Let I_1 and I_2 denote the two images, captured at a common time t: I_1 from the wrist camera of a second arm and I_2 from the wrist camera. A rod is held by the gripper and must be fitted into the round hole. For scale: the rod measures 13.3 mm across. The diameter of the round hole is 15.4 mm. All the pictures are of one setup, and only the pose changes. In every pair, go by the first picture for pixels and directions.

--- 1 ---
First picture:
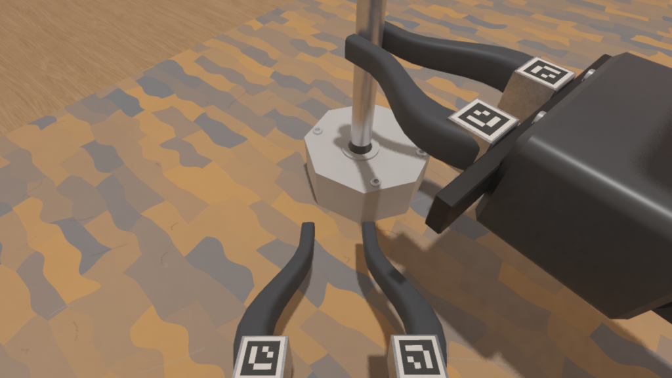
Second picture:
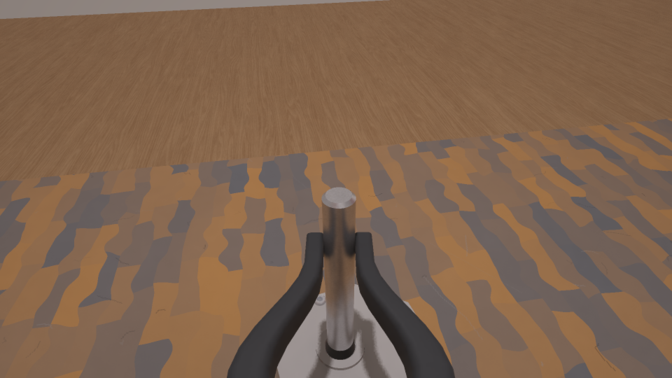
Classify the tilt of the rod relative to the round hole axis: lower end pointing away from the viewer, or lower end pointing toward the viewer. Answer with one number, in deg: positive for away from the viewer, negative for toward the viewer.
0.0
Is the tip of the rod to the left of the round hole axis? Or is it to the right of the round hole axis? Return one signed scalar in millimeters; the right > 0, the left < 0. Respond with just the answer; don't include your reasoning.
0
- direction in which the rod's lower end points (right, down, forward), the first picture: [0.00, 0.62, 0.78]

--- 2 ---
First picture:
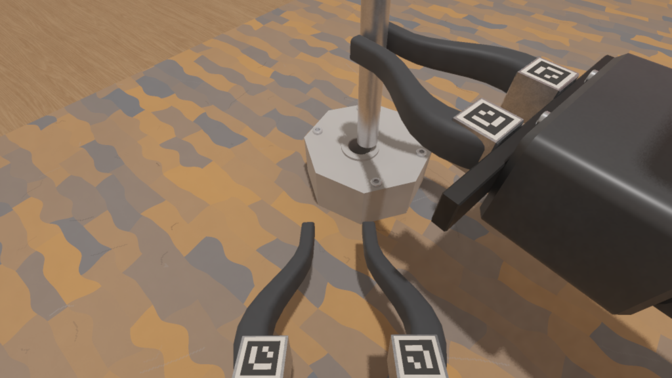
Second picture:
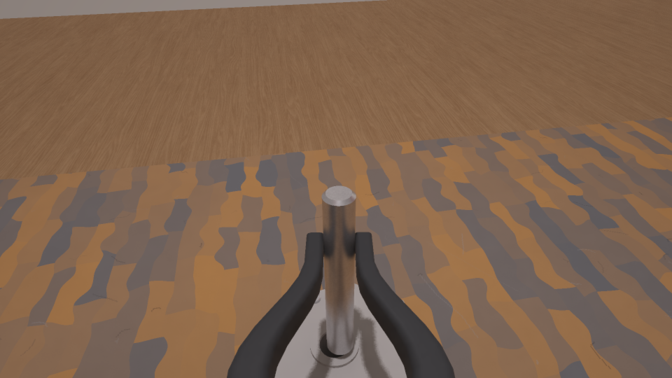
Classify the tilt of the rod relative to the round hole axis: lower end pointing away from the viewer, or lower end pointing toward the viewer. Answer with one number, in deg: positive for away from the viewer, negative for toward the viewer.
-1.6
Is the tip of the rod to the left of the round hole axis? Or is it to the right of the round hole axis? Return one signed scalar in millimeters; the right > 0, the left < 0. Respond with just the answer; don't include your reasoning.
+4
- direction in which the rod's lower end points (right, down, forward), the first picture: [0.03, 0.64, 0.76]

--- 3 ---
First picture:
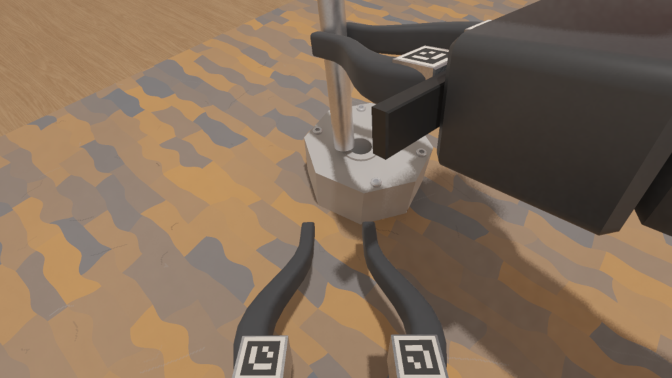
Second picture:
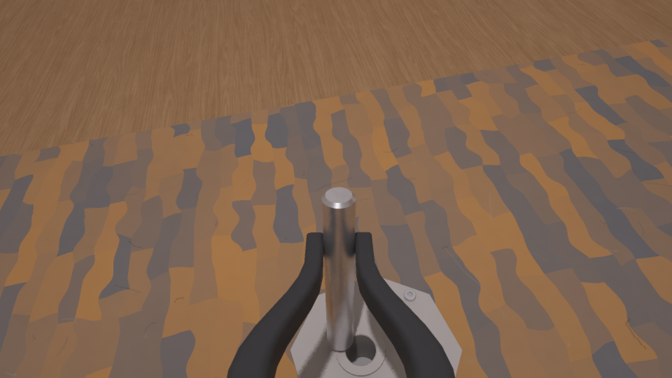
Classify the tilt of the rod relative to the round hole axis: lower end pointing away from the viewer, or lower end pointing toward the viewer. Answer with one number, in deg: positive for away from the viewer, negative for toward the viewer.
-12.4
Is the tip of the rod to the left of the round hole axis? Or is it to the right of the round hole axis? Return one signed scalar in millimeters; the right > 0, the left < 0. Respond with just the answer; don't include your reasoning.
-10
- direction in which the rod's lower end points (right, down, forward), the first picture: [0.10, 0.77, 0.63]
